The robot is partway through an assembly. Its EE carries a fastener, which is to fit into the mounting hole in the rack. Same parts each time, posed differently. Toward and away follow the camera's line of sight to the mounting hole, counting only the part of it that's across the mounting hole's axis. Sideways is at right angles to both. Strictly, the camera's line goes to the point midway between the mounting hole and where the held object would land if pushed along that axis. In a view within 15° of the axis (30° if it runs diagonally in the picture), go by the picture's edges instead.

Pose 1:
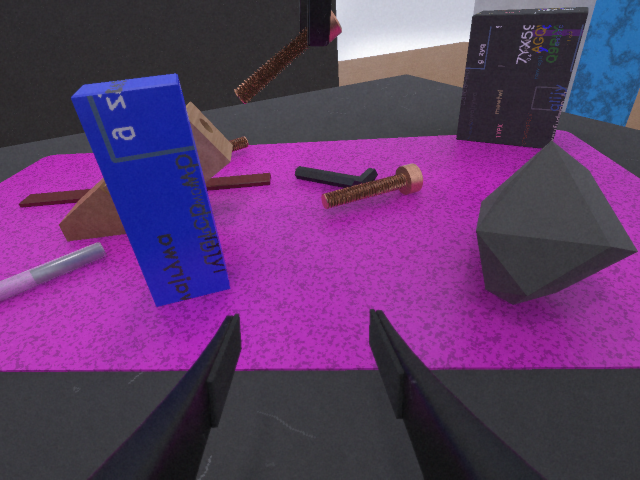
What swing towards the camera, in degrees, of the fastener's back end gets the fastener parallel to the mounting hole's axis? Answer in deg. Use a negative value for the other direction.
0
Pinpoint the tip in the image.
(239, 97)
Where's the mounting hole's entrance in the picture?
(206, 125)
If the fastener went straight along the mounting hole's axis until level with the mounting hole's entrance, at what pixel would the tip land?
(206, 127)
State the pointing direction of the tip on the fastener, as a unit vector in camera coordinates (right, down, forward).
[-0.79, 0.57, 0.24]
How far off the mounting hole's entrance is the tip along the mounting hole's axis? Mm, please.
26.4 mm

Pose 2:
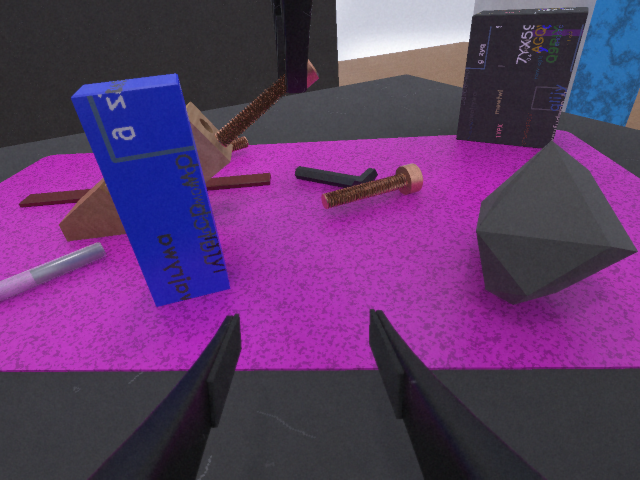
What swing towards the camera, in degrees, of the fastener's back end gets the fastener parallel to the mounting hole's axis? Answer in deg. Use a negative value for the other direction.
3
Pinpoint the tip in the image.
(220, 141)
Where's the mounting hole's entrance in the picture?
(206, 125)
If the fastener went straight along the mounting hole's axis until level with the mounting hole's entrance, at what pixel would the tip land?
(216, 144)
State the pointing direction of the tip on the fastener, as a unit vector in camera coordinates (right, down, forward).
[-0.78, 0.60, 0.19]
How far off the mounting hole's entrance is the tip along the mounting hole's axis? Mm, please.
2.8 mm

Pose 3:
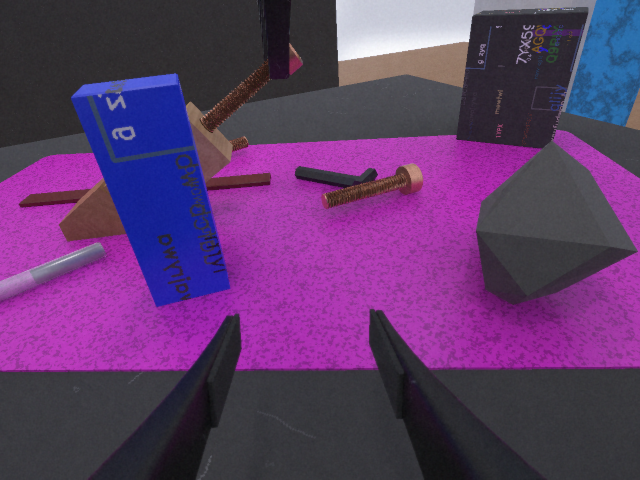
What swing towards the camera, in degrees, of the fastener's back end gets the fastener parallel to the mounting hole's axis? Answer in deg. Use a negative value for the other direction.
0
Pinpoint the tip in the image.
(206, 125)
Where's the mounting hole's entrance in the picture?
(206, 125)
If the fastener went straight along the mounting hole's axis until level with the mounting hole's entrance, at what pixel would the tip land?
(206, 125)
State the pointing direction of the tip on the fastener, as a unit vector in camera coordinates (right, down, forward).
[-0.79, 0.57, 0.24]
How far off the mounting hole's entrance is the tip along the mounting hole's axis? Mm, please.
0.2 mm

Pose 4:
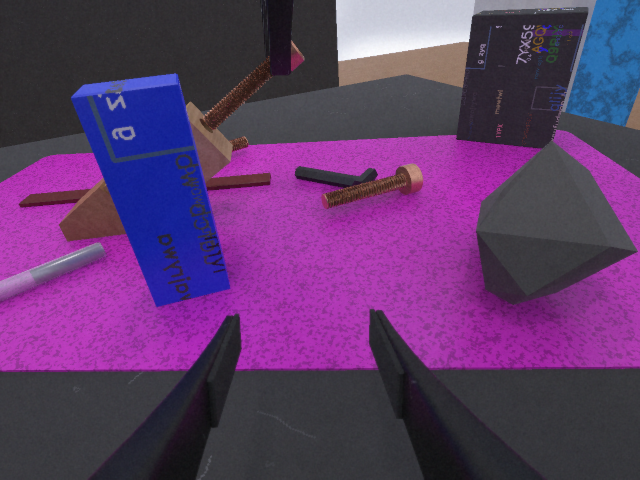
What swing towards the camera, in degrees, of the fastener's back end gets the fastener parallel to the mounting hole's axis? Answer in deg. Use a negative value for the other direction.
0
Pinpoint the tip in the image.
(208, 123)
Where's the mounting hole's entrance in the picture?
(206, 125)
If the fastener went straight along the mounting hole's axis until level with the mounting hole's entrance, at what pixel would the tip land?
(206, 125)
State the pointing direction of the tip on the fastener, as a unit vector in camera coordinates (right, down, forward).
[-0.78, 0.58, 0.25]
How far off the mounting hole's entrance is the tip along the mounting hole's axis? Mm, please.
1.9 mm

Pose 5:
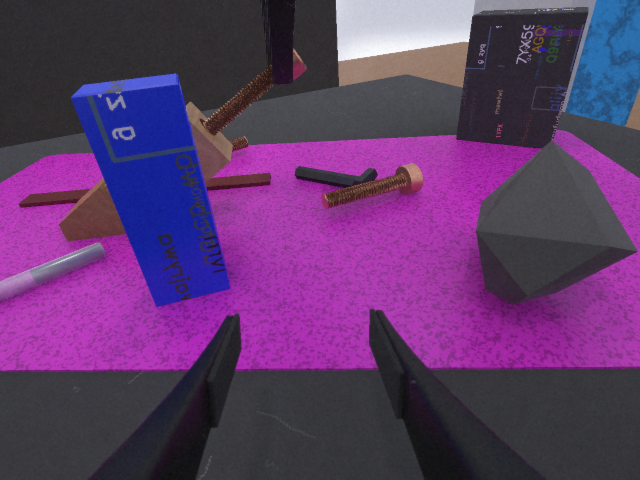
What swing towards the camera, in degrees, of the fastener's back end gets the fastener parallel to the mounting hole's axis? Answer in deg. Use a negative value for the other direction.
1
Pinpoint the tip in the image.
(208, 129)
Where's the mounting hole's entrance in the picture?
(206, 125)
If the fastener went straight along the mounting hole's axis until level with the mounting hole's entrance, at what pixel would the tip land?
(208, 129)
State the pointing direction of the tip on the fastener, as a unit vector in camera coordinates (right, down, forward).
[-0.80, 0.56, 0.22]
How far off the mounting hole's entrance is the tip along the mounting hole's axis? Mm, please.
0.2 mm

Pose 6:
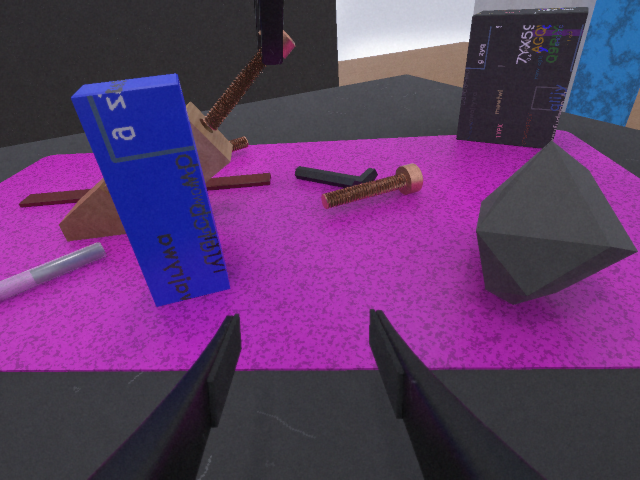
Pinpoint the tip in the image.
(209, 125)
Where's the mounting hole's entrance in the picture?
(206, 125)
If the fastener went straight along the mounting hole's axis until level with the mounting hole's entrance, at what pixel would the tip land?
(206, 127)
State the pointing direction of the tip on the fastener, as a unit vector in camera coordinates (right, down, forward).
[-0.68, 0.70, 0.24]
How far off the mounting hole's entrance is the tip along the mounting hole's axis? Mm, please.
2.0 mm

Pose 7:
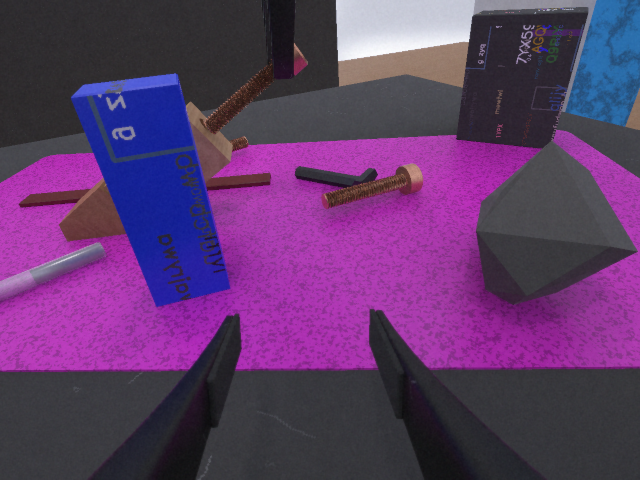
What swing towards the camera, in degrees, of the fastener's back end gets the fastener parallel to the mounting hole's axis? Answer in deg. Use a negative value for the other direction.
1
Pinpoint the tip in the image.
(209, 127)
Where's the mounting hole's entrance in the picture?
(206, 125)
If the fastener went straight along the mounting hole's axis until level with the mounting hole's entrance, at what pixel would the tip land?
(206, 130)
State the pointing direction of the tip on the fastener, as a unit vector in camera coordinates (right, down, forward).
[-0.78, 0.58, 0.22]
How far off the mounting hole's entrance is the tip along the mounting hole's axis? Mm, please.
2.0 mm

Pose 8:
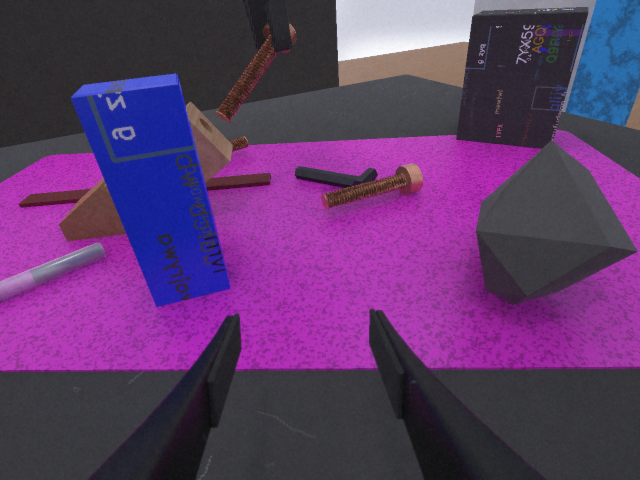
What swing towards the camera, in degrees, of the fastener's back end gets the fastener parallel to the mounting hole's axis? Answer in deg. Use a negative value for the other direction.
25
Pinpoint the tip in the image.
(222, 117)
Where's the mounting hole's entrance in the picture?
(206, 125)
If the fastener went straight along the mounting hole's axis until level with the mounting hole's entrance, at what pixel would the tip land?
(209, 128)
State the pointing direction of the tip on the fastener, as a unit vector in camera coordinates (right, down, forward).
[-0.54, 0.84, -0.08]
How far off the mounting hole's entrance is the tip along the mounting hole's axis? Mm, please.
10.6 mm
